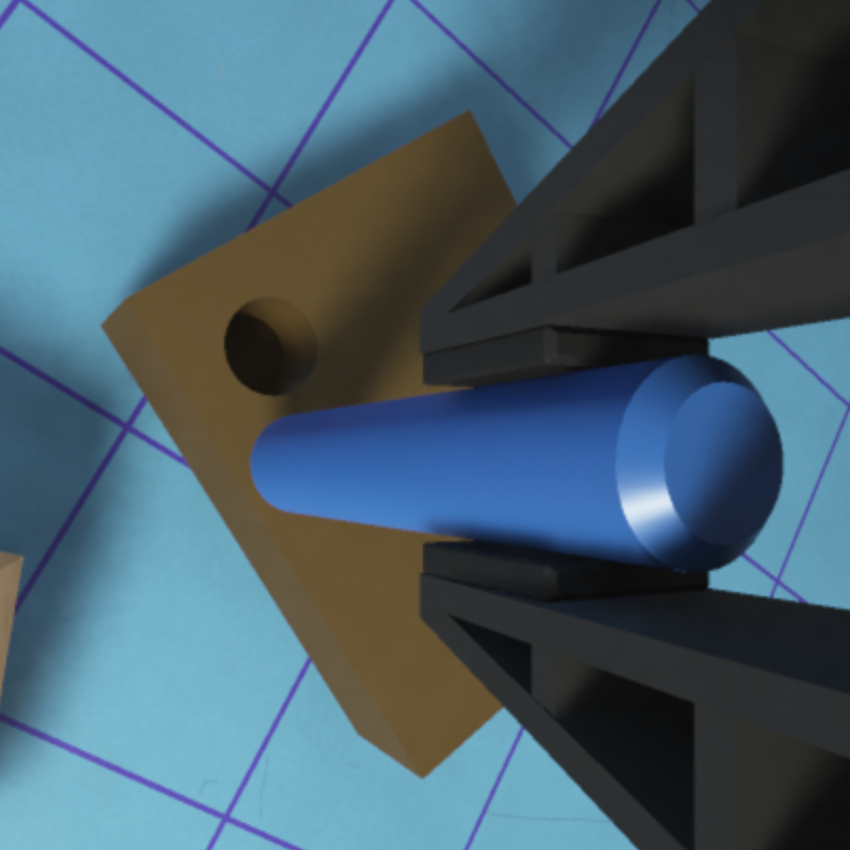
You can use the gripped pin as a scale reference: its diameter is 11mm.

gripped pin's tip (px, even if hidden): [292, 463]
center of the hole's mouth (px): [272, 346]
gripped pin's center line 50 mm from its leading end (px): [582, 463]
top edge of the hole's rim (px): [262, 297]
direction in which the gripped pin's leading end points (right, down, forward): [-0.40, 0.00, 0.92]
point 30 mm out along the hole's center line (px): [381, 304]
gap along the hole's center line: 6.9 mm
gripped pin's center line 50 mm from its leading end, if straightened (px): [582, 463]
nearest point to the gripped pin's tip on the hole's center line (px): [291, 339]
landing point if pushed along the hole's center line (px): [272, 463]
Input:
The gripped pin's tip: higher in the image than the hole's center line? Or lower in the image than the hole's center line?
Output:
lower
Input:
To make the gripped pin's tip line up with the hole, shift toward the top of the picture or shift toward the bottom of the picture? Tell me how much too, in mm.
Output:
up, 14.0 mm
